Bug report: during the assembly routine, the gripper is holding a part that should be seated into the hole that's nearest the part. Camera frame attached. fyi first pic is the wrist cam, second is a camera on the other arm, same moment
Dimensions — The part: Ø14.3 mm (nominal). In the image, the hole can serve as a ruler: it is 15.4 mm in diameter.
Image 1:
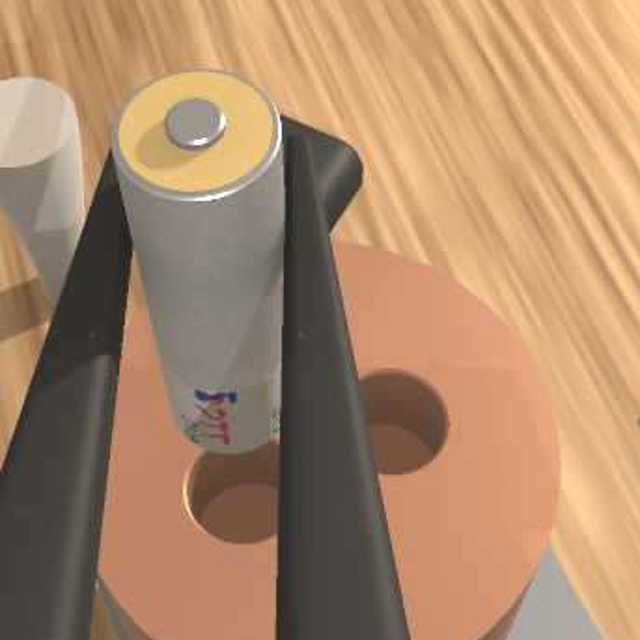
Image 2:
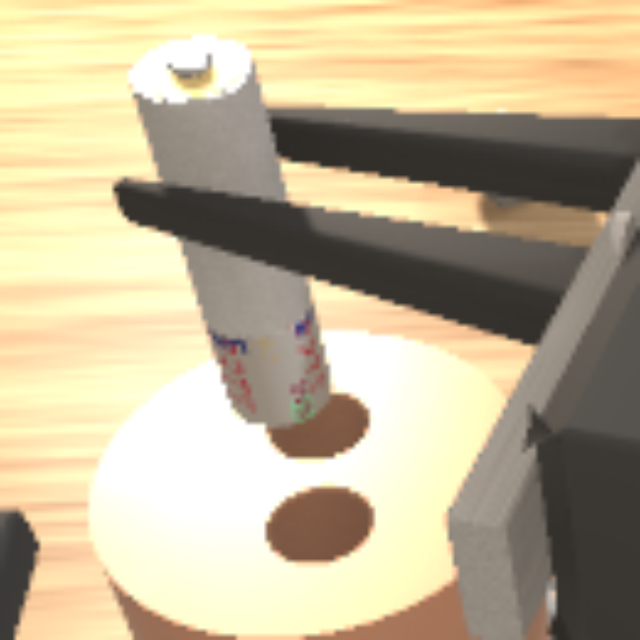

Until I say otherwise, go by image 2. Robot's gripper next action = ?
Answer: It's lined up and straight, so slide it straight in.
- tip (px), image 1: (232, 398)
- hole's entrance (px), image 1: (243, 486)
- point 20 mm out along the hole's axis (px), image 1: (235, 422)
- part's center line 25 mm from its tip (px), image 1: (217, 286)
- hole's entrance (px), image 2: (320, 524)
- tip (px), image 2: (282, 394)
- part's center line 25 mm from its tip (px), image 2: (240, 245)
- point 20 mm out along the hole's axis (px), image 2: (293, 425)
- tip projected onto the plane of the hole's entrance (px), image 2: (317, 523)
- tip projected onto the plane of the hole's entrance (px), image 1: (243, 483)
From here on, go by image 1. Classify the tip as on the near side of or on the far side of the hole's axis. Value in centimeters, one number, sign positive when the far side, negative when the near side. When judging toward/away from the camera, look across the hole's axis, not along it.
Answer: 0.04
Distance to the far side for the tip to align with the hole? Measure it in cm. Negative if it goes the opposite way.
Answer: -0.04
